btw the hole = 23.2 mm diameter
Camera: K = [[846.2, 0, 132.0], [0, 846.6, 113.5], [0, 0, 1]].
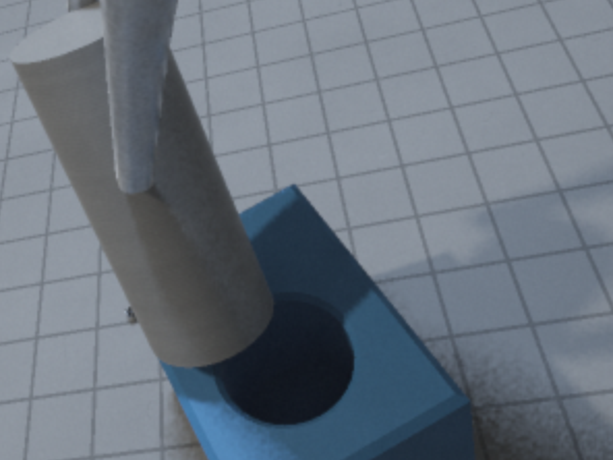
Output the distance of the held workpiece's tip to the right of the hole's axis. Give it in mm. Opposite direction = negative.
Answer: -9
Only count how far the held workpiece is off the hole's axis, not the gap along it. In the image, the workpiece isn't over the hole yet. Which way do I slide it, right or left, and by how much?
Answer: Right, 9 mm
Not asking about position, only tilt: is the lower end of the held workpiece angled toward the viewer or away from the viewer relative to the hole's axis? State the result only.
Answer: Toward
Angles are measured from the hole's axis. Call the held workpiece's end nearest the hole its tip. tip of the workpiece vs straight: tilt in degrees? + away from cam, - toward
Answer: -22°
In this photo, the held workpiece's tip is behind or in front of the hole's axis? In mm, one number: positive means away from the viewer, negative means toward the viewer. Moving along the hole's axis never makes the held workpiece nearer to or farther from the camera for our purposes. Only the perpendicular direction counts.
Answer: 9
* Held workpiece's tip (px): (210, 319)
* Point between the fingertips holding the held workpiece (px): (107, 104)
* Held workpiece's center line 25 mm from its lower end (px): (157, 201)
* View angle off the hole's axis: 29°
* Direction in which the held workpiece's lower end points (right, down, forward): [0.38, 0.86, 0.35]
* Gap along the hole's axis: 6 mm
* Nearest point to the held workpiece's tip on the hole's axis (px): (278, 339)
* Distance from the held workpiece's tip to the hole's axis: 13 mm
